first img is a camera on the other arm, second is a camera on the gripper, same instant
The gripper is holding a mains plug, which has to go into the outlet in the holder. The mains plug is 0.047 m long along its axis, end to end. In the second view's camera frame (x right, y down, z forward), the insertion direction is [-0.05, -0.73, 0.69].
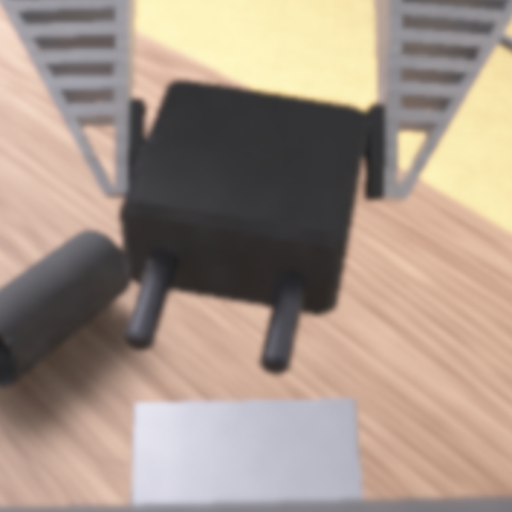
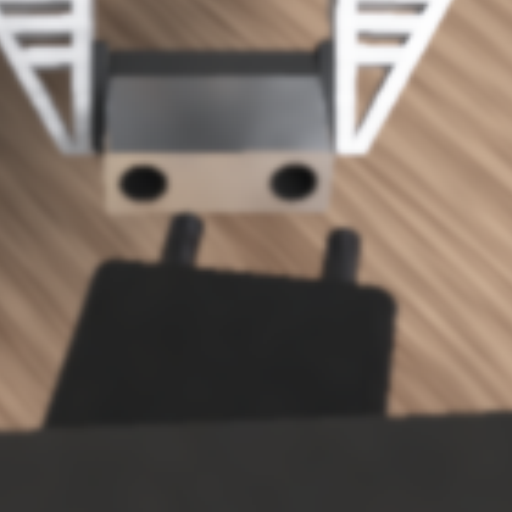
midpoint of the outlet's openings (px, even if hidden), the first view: (245, 418)
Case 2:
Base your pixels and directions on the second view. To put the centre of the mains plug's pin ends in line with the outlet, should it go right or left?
left
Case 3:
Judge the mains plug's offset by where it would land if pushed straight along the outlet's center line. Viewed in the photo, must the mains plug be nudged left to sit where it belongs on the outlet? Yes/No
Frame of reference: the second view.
Yes
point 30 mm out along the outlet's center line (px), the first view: (241, 243)
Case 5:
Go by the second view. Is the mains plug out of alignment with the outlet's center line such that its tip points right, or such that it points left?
right
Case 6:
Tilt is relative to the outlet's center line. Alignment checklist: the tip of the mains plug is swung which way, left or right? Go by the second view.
right
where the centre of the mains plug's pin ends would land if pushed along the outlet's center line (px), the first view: (205, 417)
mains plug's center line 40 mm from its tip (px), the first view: (258, 155)
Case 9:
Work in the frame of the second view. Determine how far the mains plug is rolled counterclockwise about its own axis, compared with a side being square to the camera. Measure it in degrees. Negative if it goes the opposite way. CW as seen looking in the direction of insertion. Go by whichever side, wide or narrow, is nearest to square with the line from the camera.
8.7
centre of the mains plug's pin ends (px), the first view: (205, 356)
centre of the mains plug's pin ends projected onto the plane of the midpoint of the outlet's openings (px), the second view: (260, 179)
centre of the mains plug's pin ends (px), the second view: (266, 229)
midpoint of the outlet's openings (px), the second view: (218, 183)
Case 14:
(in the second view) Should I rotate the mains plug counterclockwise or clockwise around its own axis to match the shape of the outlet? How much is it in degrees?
clockwise, 2.5°
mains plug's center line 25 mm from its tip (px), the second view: (233, 384)
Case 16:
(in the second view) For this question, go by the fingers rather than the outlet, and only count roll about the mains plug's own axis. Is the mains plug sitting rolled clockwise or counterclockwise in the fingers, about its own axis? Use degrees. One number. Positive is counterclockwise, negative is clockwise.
0.1
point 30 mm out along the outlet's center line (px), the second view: (230, 356)
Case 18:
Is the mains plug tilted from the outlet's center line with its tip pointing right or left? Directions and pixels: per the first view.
left
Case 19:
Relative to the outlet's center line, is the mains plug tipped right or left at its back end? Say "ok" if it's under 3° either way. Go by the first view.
right
